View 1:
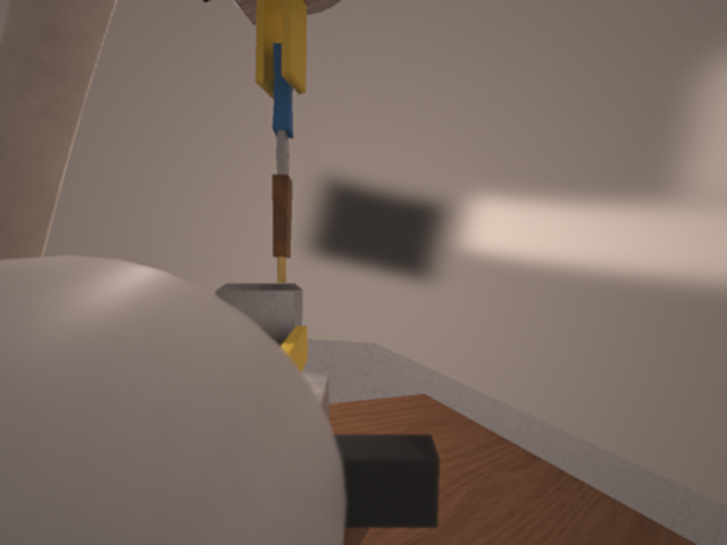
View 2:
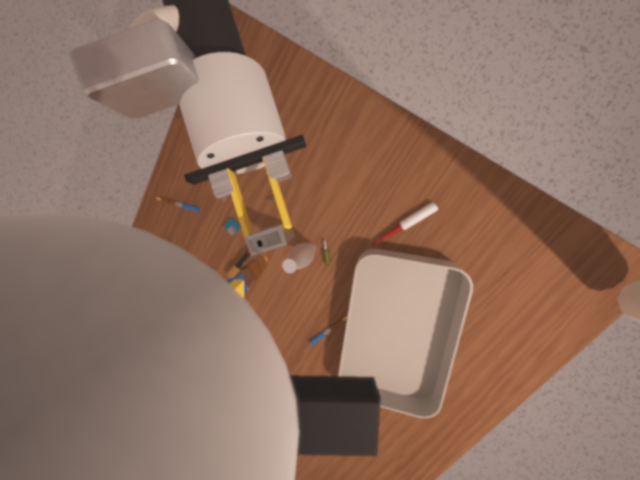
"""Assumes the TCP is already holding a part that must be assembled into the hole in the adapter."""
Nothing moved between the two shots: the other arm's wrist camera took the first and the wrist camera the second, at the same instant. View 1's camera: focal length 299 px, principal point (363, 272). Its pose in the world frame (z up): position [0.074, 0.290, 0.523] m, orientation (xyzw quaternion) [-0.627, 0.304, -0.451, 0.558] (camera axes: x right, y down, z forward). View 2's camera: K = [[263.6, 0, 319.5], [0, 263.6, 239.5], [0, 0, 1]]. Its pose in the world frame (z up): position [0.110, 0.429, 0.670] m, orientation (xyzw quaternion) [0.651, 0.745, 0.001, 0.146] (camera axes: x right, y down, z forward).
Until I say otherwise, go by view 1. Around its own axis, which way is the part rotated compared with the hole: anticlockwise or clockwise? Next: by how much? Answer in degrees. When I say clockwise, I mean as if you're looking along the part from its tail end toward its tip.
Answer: Hard to tell from this view: probably between 17.0° clockwise and 17.0° anticlockwise. A closer look or another angle would help.
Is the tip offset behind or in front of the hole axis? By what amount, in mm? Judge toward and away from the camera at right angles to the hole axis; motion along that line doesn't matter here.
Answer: 9.7 mm behind
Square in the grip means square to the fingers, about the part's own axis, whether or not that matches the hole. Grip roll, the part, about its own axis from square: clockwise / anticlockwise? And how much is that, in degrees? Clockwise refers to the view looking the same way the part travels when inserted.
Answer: Hard to tell from this view: somewhere between 11.0° anticlockwise and 45.0° anticlockwise. I'd look again from closer, or from another side.
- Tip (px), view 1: (281, 282)
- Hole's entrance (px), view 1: (273, 283)
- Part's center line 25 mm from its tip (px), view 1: (282, 216)
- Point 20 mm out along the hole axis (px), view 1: (274, 224)
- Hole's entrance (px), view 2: (259, 243)
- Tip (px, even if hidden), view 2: (264, 258)
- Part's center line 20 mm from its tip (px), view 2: (257, 265)
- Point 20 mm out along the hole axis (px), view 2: (251, 248)
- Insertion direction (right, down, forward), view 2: [0.00, -0.13, 0.99]
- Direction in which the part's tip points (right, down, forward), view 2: [0.00, -0.13, 0.99]
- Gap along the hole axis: 0.2 mm
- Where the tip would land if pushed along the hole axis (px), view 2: (264, 258)
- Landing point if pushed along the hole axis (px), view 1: (281, 283)
